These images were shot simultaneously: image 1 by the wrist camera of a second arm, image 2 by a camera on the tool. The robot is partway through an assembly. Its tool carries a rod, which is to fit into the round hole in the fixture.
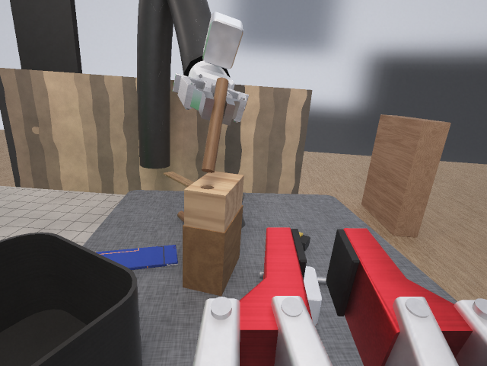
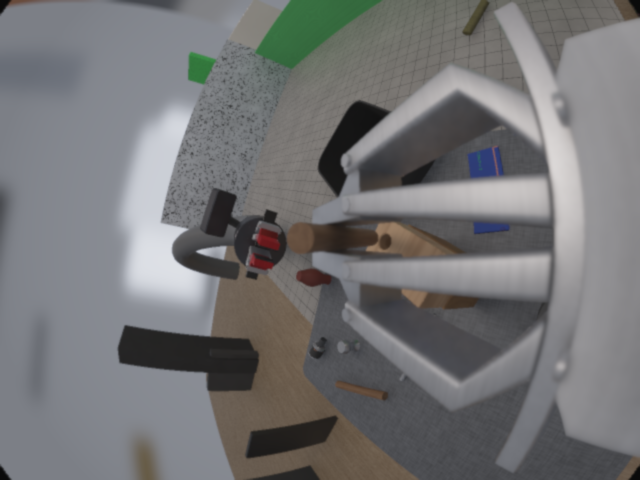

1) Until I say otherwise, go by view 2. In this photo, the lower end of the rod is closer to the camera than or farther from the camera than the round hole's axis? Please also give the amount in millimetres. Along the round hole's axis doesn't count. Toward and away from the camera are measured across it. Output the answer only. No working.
Farther, 0.1 mm
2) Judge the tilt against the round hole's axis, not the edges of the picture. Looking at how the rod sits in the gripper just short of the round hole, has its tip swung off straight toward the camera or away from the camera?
Its tip has swung 31° away from the camera.
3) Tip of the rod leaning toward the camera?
No
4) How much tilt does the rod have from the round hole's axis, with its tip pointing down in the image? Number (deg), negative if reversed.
-4
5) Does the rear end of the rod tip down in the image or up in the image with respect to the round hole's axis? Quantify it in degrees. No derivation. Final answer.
Down, 4°
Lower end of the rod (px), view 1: (207, 170)
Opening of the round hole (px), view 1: (207, 186)
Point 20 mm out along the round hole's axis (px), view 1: (208, 164)
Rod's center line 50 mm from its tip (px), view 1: (216, 117)
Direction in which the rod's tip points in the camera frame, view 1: [-0.13, 0.97, -0.23]
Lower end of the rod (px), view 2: (370, 237)
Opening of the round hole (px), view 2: (384, 241)
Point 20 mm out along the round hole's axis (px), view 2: (364, 236)
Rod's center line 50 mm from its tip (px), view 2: (341, 237)
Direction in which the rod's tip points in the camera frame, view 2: [0.47, -0.01, 0.88]
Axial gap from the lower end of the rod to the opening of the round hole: 14.3 mm
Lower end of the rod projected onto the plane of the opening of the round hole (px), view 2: (384, 241)
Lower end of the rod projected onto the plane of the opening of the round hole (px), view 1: (207, 186)
